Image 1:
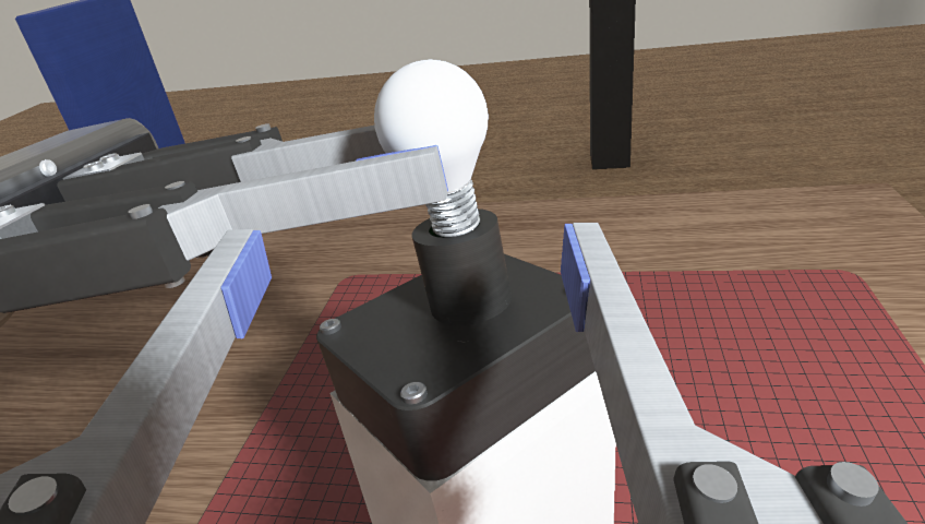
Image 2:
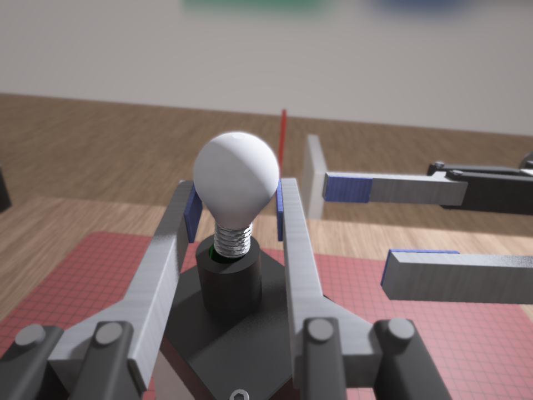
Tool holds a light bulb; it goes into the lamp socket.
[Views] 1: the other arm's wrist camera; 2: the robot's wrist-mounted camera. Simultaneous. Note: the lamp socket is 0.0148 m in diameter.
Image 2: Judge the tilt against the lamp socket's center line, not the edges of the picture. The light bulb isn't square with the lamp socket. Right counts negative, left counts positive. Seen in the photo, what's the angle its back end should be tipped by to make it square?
7°
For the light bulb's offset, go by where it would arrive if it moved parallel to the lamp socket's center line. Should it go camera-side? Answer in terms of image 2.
Yes.
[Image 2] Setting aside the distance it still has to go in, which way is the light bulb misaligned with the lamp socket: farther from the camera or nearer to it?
Farther
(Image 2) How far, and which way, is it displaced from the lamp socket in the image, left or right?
1.7 mm right
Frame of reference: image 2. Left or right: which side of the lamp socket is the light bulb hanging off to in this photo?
right
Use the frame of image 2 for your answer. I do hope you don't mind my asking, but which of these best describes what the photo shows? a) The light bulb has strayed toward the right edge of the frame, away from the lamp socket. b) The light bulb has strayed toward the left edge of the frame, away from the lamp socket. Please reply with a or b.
a
